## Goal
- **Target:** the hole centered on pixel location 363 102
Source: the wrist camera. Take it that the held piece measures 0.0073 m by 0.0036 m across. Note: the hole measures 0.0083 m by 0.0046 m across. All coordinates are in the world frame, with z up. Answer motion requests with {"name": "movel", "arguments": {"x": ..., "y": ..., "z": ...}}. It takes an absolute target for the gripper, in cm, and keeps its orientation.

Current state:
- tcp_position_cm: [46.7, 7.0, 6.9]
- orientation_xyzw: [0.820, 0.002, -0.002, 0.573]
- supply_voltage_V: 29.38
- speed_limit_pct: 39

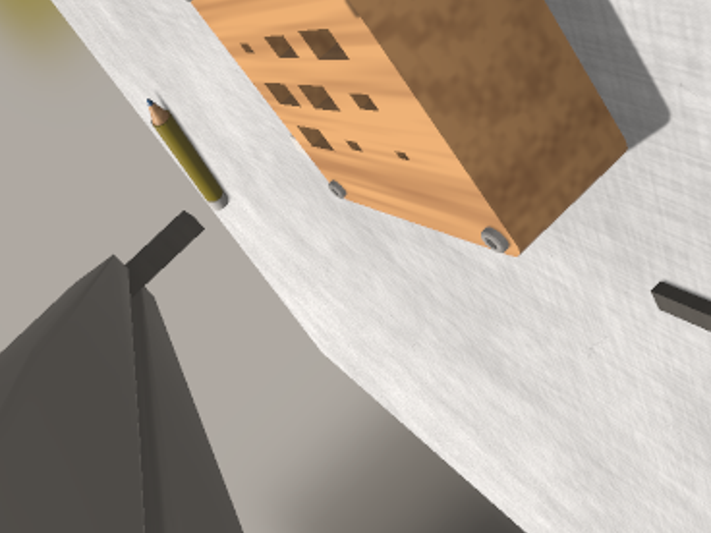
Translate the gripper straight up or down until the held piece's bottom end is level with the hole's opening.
{"name": "movel", "arguments": {"x": 46.7, "y": 7.0, "z": 2.4}}

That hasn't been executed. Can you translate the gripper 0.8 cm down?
{"name": "movel", "arguments": {"x": 46.7, "y": 7.0, "z": 6.1}}
